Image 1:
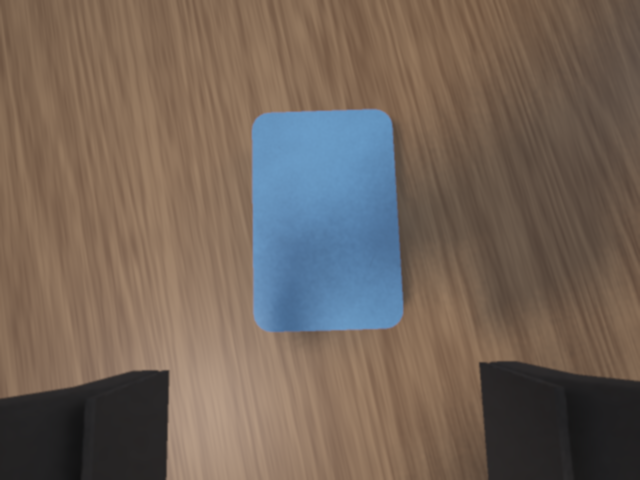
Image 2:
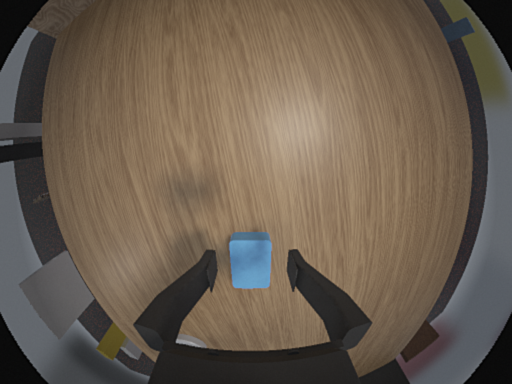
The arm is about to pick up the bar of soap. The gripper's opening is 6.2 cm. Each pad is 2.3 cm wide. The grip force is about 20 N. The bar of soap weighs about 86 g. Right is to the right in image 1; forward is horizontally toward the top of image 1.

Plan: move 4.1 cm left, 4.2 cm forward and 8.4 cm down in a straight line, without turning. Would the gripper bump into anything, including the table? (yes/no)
yes
